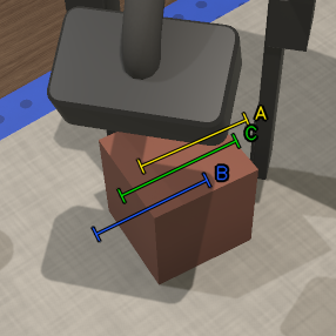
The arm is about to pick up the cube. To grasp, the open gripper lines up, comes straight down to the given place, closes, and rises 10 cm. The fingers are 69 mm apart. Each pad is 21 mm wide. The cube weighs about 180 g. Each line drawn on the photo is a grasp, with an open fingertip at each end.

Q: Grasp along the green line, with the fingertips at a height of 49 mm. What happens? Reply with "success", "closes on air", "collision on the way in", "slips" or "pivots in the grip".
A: success
